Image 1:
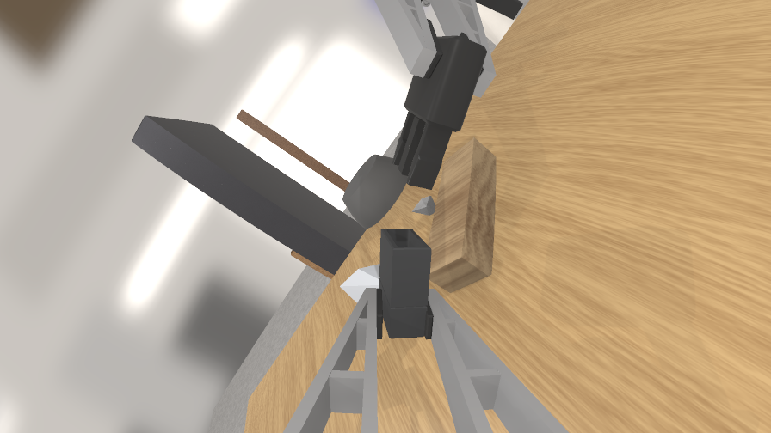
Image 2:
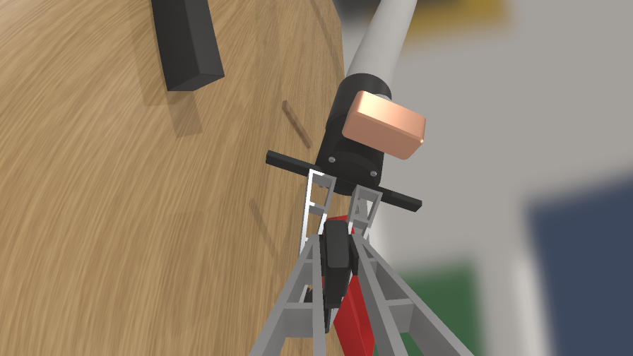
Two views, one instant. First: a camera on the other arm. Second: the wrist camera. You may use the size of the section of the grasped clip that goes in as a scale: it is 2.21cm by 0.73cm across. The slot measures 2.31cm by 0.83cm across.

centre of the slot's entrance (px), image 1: (403, 237)
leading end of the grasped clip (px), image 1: (410, 175)
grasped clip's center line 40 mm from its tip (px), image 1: (453, 45)
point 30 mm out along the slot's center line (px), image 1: (407, 143)
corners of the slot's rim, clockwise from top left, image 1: (385, 229), (409, 229), (425, 246), (397, 246)
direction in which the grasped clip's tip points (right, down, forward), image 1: [-0.28, 0.88, 0.38]
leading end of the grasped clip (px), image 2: (332, 291)
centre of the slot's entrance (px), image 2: (321, 309)
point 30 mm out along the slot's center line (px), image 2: (335, 299)
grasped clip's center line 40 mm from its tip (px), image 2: (337, 244)
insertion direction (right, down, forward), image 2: [-0.20, 0.56, 0.80]
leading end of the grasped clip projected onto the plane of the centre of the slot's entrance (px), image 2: (323, 298)
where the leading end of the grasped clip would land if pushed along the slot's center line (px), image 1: (407, 242)

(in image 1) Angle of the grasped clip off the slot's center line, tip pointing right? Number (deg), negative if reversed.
-15

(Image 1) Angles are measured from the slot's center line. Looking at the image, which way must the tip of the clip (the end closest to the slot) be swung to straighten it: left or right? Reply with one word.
right

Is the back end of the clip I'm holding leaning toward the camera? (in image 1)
Yes.

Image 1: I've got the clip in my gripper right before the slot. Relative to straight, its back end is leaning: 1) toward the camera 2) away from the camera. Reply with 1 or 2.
1

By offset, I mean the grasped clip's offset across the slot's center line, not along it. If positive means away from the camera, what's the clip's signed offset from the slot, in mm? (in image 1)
-6 mm

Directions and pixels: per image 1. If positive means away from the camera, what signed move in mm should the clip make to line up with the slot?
+6 mm

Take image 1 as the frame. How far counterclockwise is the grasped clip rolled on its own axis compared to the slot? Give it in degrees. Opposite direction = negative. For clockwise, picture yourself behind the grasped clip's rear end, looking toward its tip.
6

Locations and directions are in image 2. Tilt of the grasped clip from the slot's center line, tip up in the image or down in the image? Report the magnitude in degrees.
down, 16°

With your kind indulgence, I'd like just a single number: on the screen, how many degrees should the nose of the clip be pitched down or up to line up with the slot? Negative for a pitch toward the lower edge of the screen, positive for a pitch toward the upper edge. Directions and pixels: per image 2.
+16°

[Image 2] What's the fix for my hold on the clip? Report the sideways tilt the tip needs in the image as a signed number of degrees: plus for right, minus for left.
-11°

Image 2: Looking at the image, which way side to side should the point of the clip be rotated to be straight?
Left
